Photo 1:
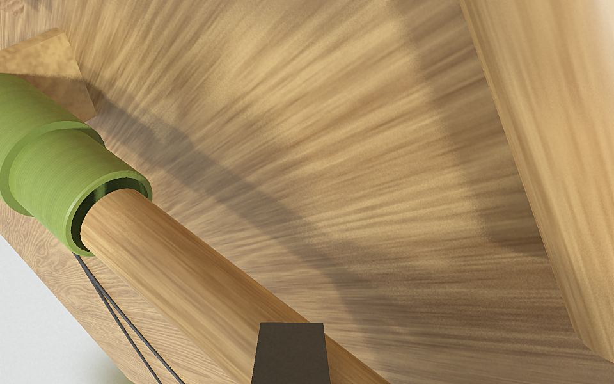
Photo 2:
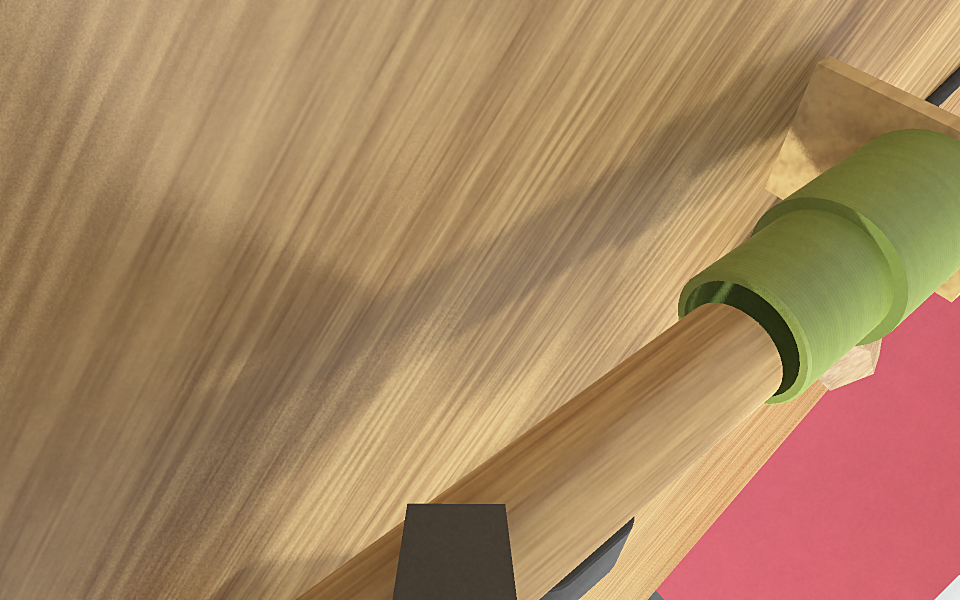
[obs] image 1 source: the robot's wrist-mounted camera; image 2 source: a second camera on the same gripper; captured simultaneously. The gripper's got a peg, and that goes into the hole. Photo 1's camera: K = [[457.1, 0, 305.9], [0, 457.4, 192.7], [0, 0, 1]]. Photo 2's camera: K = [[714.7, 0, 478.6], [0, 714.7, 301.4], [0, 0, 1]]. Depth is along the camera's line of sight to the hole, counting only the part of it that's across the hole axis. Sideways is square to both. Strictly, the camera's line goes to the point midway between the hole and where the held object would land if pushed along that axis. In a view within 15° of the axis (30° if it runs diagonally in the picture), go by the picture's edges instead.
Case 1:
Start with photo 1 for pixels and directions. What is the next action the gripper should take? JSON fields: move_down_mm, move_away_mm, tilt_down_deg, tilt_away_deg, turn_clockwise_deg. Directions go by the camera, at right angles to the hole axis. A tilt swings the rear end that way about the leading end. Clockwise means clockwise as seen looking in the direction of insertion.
{"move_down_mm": -0.5, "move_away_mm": 0.7, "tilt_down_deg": 0, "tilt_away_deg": 0, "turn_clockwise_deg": 0}
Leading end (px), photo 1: x=109, y=215
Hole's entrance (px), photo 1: x=112, y=215
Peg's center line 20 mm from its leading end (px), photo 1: x=167, y=263
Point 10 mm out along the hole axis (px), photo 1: x=139, y=238
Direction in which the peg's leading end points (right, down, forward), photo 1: [-0.78, -0.48, 0.40]
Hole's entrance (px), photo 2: x=738, y=339
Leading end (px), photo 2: x=740, y=345
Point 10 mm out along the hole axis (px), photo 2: x=695, y=373
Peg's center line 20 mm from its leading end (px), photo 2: x=650, y=416
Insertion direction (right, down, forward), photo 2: [0.77, -0.46, 0.44]
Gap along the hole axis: 0 mm
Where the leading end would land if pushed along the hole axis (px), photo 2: x=740, y=344
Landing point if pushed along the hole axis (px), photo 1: x=109, y=215
